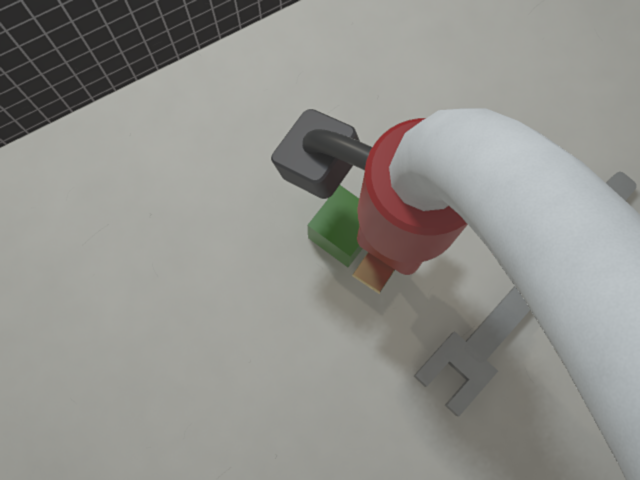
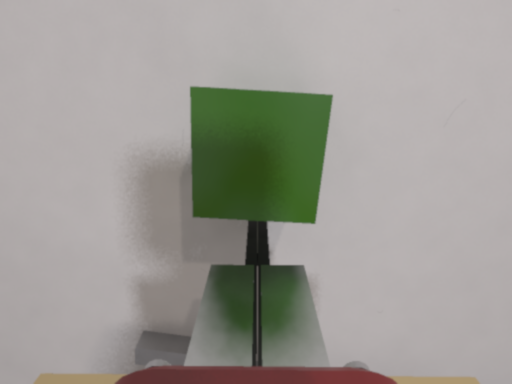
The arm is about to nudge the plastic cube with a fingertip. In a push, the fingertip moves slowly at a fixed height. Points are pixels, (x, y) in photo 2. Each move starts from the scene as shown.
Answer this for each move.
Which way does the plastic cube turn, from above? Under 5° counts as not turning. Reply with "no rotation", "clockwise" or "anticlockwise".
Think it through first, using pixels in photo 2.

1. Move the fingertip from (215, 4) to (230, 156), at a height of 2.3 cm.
Center of mass: (257, 147)
Looking along the push, its line passes 1.0 cm right of the center of mass.
Pushing on the right turns it counterclockwise.
Answer: anticlockwise

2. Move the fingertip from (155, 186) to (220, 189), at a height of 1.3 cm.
Center of mass: (257, 147)
Looking along the push, its line passes 2.0 cm right of the center of mass.
Pushing on the right turns it counterclockwise.
Answer: anticlockwise
